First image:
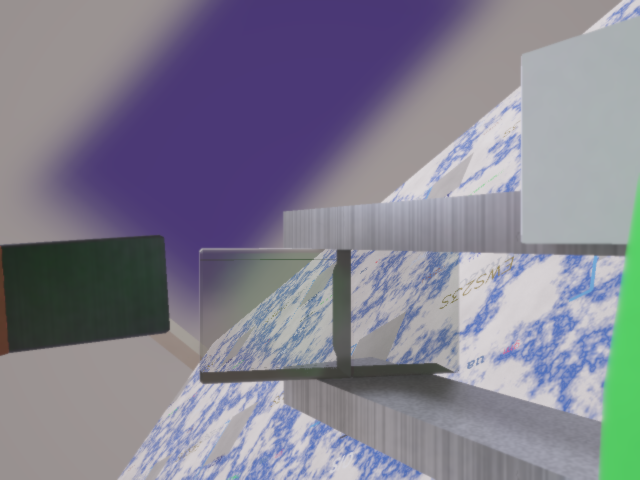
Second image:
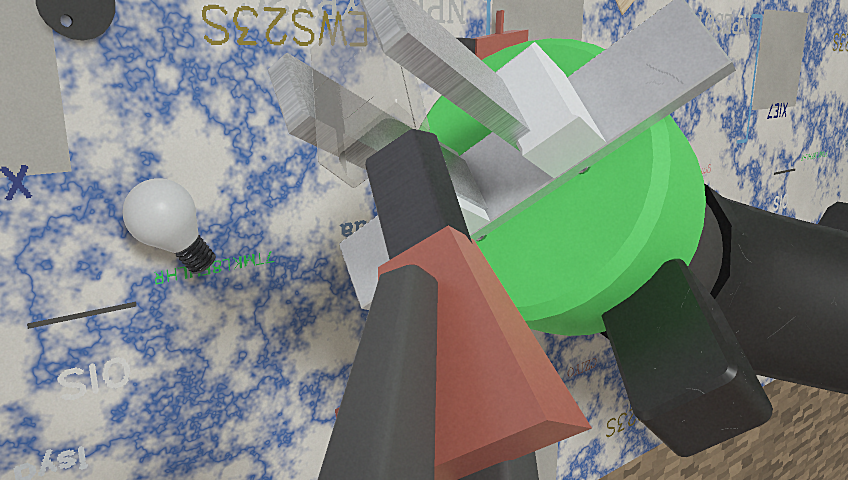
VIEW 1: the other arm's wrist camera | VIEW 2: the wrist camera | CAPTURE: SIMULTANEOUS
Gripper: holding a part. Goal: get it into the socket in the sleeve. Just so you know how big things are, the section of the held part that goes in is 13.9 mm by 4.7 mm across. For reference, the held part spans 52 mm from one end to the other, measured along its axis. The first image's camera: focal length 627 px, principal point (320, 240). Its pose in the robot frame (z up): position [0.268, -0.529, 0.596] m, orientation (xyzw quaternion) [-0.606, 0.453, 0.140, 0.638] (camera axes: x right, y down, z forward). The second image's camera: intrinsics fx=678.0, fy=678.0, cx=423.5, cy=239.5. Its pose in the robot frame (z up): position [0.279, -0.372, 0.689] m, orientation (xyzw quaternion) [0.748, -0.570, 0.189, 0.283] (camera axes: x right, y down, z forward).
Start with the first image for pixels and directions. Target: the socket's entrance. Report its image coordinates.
(199, 313)

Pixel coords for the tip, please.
(164, 282)

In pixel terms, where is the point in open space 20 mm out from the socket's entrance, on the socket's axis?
(52, 316)

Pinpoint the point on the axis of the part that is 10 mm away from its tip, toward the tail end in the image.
(90, 289)

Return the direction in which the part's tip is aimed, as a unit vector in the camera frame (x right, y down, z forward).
[0.90, -0.07, 0.42]

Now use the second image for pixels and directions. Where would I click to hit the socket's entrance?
(373, 147)

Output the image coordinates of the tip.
(396, 149)

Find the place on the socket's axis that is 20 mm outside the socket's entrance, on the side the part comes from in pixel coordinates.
(386, 227)

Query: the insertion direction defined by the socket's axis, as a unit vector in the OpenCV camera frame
[-0.15, -0.72, 0.68]

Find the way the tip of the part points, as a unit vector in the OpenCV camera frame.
[-0.24, -0.84, 0.49]

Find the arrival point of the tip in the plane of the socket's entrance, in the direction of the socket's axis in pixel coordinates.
(392, 131)

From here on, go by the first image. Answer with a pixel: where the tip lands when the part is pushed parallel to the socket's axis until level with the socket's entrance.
(199, 282)

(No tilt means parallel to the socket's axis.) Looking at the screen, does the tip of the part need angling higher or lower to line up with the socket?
Lower

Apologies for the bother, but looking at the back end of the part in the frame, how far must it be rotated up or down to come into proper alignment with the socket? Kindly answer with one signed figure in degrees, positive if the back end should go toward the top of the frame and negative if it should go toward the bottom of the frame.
+5.0°

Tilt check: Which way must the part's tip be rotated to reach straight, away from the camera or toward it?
The tip must be rotated 13.3° toward the camera.

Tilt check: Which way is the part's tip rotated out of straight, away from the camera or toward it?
The tip is rotated 13.3° away from the camera.

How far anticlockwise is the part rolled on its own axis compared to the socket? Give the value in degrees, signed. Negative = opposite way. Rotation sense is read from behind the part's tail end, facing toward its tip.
-1.2

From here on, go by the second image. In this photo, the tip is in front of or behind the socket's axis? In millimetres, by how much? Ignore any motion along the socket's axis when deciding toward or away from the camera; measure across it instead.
2.7 mm in front

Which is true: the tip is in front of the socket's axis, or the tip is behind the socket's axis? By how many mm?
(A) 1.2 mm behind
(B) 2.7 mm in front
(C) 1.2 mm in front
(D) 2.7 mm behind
B
